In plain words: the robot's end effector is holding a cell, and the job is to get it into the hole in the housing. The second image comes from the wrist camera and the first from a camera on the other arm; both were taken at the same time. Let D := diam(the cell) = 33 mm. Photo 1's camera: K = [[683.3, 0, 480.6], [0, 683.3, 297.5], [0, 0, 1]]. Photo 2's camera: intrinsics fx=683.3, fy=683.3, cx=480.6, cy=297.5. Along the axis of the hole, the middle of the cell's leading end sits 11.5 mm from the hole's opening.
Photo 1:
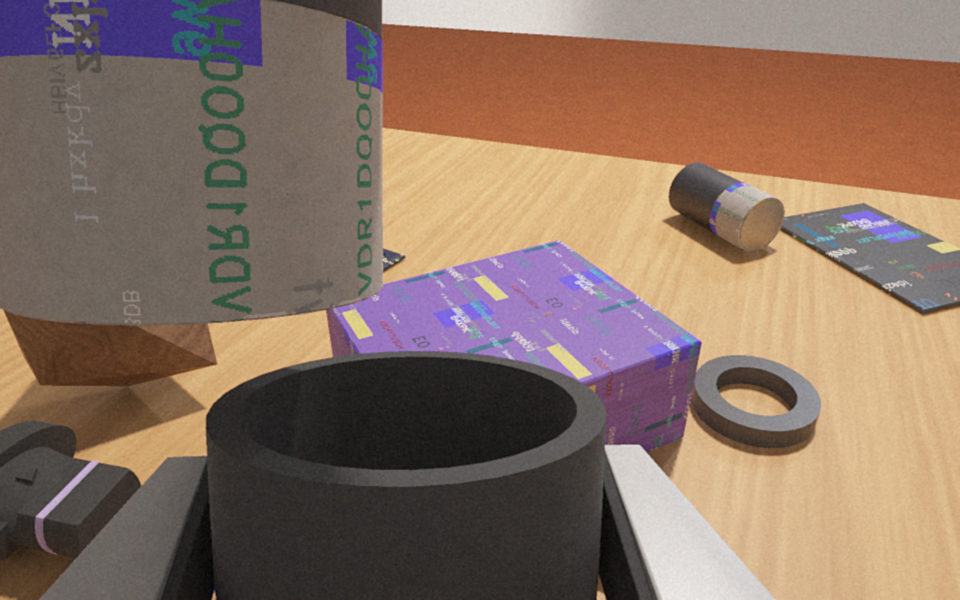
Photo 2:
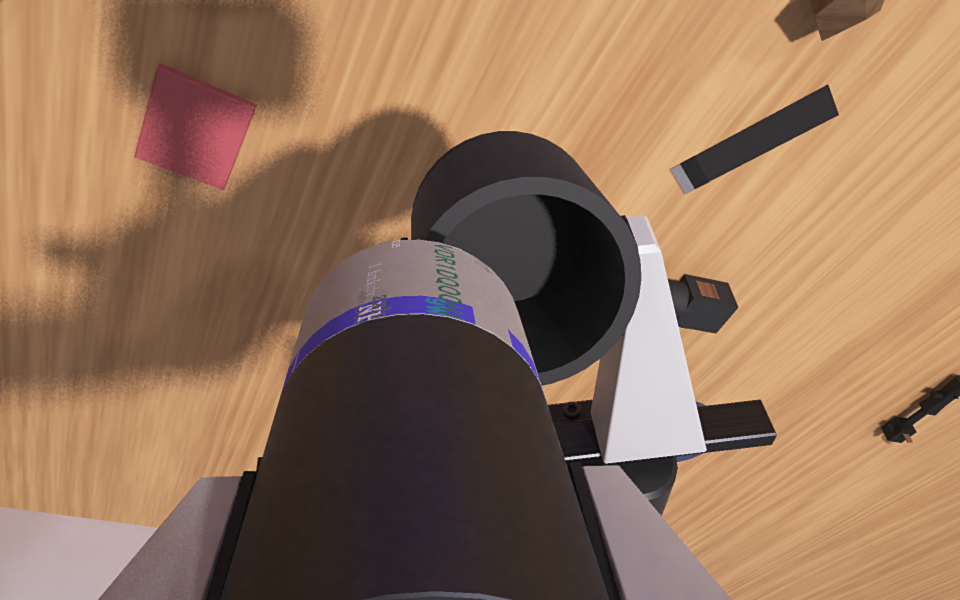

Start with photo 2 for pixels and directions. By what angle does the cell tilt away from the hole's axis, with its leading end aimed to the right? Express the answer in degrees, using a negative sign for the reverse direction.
0

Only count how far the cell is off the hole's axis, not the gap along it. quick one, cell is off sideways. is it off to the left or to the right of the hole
to the left

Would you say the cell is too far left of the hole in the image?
Yes
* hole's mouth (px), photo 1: (411, 400)
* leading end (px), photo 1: (206, 289)
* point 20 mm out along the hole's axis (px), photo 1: (411, 201)
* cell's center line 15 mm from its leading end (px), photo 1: (198, 126)
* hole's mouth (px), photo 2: (527, 290)
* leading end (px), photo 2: (412, 340)
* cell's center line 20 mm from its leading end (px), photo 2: (414, 419)
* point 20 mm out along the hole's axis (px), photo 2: (548, 350)
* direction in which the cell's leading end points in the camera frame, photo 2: [-0.10, -0.44, 0.89]
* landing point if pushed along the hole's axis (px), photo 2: (413, 306)
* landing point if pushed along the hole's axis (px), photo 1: (213, 405)

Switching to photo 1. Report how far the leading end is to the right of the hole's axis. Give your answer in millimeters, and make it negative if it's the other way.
-19.2

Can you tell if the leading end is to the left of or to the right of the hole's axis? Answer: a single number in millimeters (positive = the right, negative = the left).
-19.2
